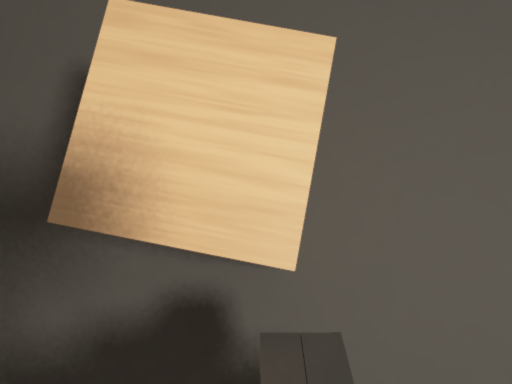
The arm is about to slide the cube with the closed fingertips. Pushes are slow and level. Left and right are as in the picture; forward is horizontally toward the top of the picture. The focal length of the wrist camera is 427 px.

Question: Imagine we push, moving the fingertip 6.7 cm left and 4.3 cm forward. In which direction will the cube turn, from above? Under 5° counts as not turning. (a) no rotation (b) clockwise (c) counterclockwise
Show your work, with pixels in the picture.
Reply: The push goes from [298, 360] to [42, 188].
In the picture, it goes mostly left.
The center of mass is at [210, 156]. Projected to the push's height, it's at [200, 134].
The push's line passes below the center of mass.
Pushing left, below the center of mass, turns it clockwise.
Answer: b

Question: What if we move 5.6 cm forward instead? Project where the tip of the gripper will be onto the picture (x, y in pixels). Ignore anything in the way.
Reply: [295, 138]
